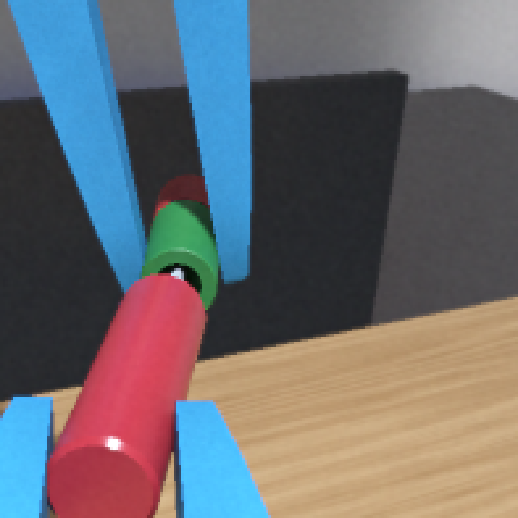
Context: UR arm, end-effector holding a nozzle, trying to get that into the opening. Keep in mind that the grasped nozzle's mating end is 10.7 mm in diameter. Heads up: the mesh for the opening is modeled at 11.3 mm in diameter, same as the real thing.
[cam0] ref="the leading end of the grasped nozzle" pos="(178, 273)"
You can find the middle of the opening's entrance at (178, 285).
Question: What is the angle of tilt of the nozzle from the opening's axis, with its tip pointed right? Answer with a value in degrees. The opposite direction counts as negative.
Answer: 3
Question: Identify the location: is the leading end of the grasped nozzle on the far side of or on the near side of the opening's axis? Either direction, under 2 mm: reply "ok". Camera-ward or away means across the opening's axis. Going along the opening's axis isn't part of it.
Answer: Near side
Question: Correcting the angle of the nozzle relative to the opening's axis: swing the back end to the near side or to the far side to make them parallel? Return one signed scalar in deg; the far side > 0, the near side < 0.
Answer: 7
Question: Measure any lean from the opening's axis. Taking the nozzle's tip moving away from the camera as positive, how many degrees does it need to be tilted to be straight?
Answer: -7°
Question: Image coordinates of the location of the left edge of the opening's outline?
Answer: (154, 281)
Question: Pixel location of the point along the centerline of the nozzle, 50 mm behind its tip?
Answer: (148, 356)
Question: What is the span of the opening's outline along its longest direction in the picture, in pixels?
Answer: 48 px
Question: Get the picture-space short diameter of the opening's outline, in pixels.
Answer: 44 px
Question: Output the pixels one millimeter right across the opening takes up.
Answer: 4.3
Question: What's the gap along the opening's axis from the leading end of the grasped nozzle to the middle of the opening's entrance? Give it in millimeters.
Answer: 1.1 mm
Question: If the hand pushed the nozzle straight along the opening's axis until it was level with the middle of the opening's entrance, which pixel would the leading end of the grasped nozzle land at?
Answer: (178, 271)
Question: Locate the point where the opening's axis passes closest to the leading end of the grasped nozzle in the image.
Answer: (177, 288)
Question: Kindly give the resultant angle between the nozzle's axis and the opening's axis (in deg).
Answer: 8°
